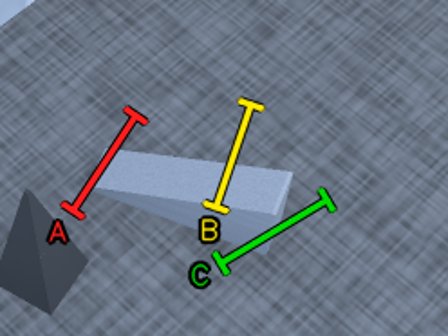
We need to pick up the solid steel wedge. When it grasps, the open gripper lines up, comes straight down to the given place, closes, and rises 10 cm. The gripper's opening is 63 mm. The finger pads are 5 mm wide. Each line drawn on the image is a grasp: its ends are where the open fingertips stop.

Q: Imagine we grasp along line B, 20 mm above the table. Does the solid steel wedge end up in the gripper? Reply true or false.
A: false
